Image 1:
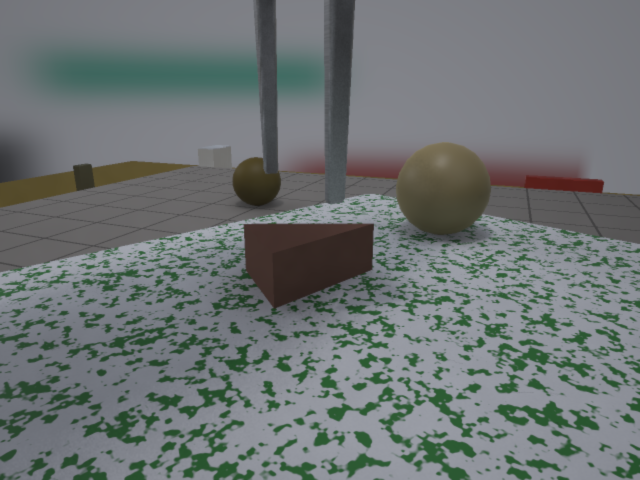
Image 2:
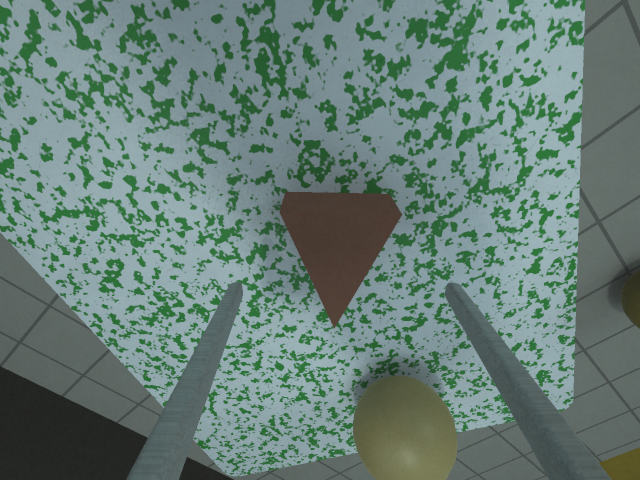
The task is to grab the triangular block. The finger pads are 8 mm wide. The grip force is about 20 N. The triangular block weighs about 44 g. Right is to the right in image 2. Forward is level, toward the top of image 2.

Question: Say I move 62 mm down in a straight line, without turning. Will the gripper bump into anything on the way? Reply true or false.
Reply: true
